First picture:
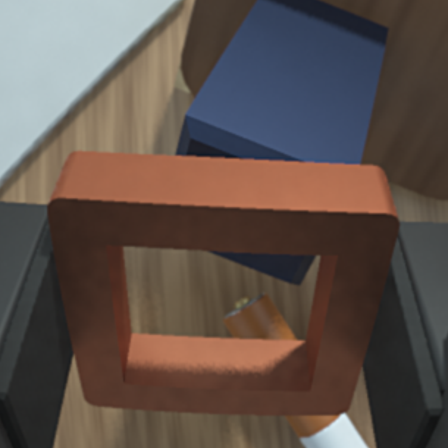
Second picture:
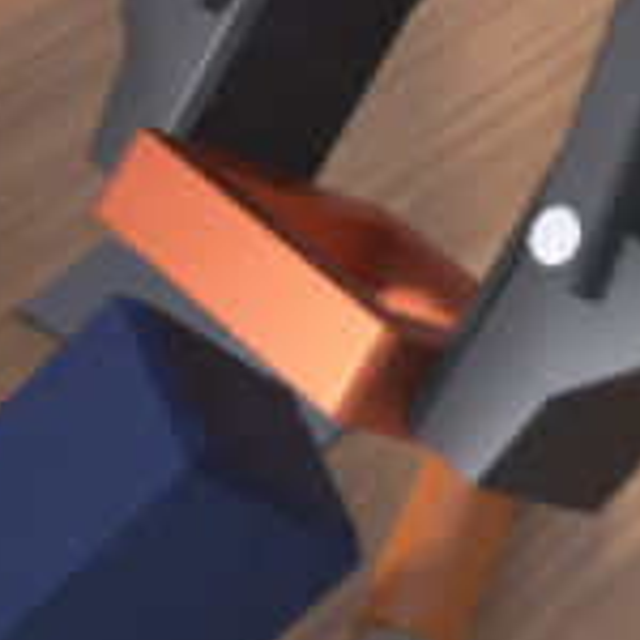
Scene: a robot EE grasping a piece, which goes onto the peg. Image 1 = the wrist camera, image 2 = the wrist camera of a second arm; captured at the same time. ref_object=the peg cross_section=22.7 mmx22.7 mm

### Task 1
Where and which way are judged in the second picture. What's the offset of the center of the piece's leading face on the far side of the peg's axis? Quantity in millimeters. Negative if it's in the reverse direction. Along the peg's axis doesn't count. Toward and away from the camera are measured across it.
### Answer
0.9
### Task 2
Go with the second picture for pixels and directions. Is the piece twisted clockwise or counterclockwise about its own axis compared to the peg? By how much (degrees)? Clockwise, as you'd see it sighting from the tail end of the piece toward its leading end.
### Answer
12° counterclockwise
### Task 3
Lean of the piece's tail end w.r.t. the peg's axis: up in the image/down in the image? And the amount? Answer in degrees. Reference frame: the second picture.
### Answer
16° up
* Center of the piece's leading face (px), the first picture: [220, 276]
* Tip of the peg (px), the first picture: [243, 216]
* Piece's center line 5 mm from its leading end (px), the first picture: [219, 305]
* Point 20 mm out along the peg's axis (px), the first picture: [195, 336]
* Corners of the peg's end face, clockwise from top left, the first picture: [190, 137], [336, 195], [290, 283], [165, 234]
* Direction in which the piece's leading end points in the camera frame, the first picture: [-0.05, -0.54, 0.84]
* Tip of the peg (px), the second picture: [253, 416]
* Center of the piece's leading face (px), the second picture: [339, 349]
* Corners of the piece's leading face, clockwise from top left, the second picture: [84, 208], [343, 287], [585, 486], [335, 425]
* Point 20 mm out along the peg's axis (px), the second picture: [415, 265]
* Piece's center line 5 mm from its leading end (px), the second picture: [368, 301]
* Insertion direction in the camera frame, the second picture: [-0.72, 0.64, 0.28]
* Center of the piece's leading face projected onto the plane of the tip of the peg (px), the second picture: [262, 421]
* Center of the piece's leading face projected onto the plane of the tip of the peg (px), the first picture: [242, 223]
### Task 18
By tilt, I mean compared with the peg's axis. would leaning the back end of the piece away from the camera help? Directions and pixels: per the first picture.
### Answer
yes
